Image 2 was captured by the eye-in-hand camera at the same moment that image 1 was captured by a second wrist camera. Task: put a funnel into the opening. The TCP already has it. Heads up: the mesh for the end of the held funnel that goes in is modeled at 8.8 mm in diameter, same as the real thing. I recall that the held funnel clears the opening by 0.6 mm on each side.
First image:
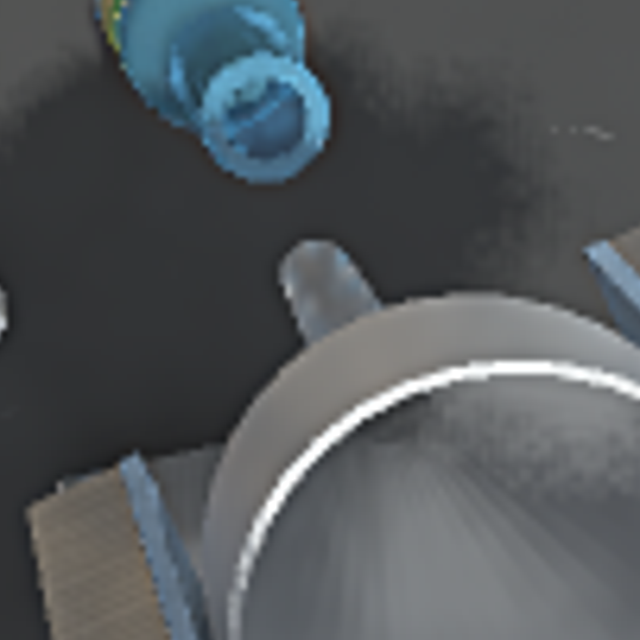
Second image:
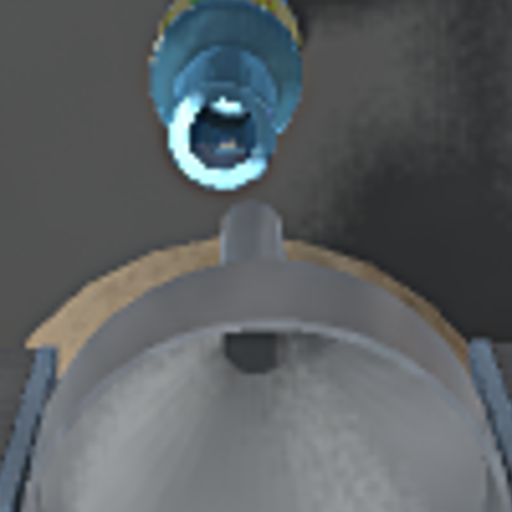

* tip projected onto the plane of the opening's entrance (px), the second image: (252, 131)
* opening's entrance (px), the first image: (265, 119)
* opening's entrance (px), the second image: (222, 135)

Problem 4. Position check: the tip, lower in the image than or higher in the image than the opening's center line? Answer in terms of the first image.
lower

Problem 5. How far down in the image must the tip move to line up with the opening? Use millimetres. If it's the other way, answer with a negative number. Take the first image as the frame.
-2
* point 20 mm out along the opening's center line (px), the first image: (311, 188)
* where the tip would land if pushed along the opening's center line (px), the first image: (234, 138)
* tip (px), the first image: (317, 275)
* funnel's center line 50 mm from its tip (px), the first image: (482, 576)
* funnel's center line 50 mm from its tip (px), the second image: (264, 493)
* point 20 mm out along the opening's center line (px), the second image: (218, 187)
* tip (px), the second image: (251, 229)
